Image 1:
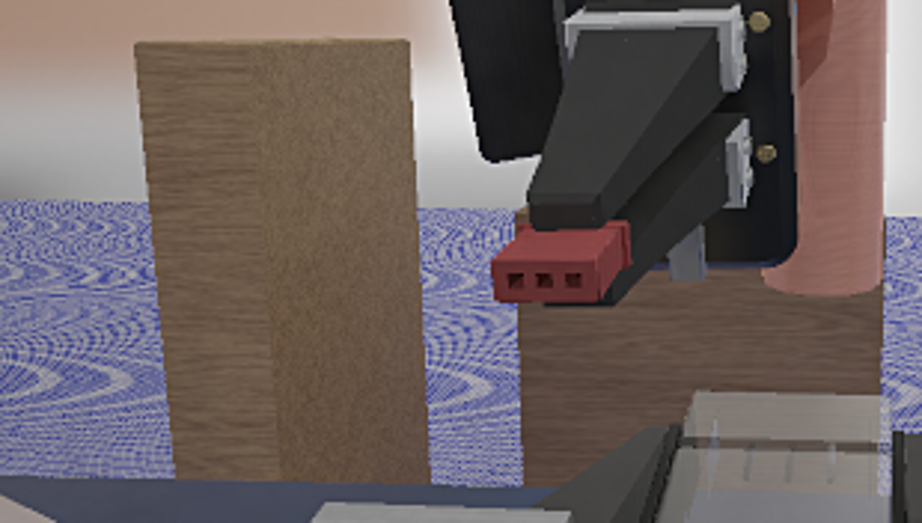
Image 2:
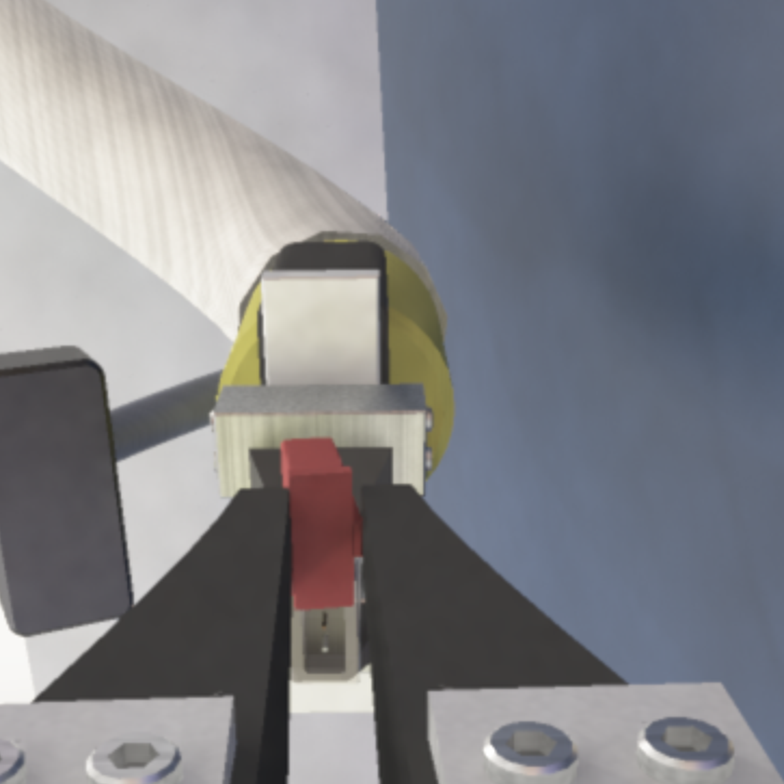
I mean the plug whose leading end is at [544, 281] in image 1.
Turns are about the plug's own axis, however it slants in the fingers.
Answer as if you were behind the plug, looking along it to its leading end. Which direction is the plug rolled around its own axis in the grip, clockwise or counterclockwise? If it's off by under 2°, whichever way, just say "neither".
neither
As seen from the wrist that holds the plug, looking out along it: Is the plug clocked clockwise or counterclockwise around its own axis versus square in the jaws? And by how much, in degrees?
0°
